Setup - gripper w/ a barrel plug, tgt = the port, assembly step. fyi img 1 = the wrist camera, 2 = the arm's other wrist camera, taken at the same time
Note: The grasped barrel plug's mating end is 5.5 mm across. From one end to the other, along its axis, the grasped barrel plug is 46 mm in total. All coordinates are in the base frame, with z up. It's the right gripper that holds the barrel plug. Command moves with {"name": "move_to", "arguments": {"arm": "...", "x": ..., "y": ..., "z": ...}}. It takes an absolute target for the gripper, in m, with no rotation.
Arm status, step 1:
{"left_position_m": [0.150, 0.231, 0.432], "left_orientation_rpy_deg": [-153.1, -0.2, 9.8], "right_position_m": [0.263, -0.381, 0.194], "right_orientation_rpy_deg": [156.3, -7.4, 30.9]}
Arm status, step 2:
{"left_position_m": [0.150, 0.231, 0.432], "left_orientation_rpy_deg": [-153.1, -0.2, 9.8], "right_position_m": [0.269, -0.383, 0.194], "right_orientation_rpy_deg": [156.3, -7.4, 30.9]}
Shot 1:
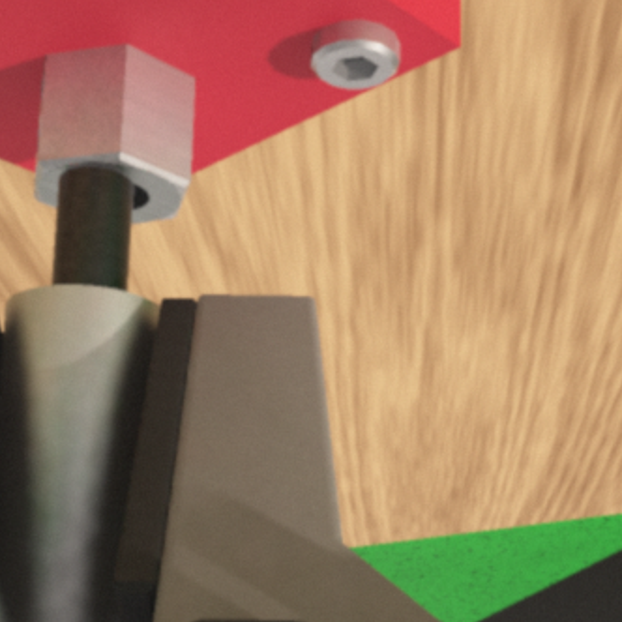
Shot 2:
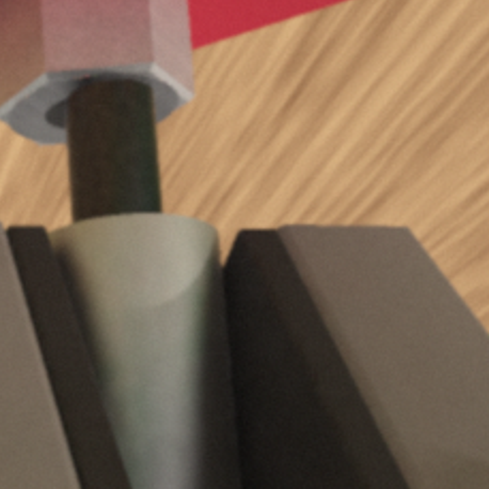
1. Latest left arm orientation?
[-153.1, -0.2, 9.8]
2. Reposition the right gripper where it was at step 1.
{"name": "move_to", "arguments": {"arm": "right", "x": 0.263, "y": -0.381, "z": 0.194}}
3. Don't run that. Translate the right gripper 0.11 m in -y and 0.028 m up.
{"name": "move_to", "arguments": {"arm": "right", "x": 0.269, "y": -0.493, "z": 0.222}}
